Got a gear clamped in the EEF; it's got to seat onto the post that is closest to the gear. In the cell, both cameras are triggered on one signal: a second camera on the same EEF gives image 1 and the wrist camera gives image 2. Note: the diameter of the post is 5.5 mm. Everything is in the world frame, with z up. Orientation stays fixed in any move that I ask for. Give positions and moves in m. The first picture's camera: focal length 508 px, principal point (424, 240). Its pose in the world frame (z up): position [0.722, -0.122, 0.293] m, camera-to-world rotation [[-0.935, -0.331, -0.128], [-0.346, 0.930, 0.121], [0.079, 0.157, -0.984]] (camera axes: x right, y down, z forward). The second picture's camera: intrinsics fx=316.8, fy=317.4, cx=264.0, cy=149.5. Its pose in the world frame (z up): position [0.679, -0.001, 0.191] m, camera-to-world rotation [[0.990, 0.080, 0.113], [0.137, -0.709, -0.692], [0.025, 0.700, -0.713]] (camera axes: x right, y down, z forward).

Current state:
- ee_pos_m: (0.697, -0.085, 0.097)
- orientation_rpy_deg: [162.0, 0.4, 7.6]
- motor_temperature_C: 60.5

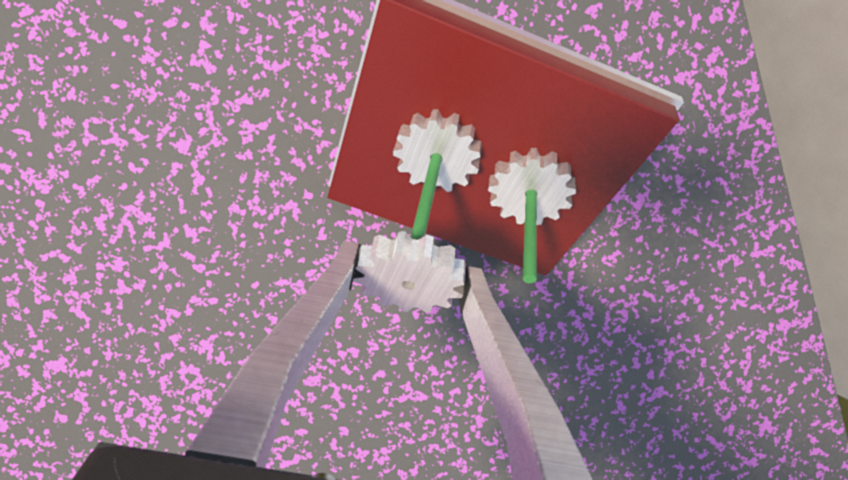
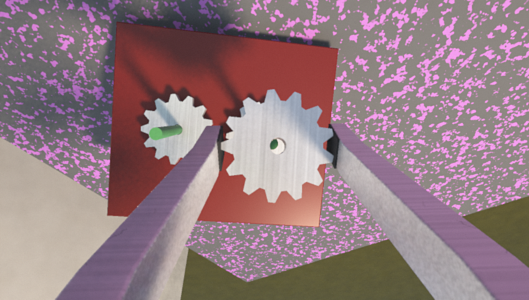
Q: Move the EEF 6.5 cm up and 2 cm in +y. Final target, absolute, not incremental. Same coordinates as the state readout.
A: (0.697, -0.065, 0.162)
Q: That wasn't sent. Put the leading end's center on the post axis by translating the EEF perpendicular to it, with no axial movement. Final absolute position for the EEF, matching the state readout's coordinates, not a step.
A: (0.697, -0.085, 0.097)
